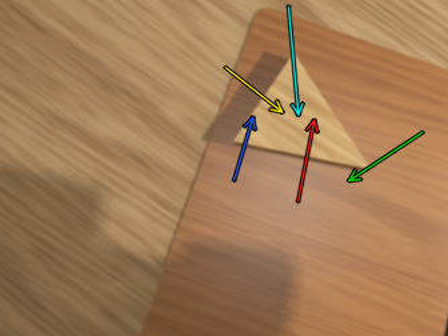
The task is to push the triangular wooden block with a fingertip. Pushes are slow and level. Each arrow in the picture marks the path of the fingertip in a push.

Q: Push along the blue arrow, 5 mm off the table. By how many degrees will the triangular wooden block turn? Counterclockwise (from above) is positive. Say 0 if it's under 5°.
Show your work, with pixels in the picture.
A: The push goes from (234, 180) to (252, 117).
In the picture, it goes mostly up.
The center of mass is at (298, 123).
The push's line passes left of the center of mass.
Pushing up, left of the center of mass, turns it clockwise.
Answer: -35
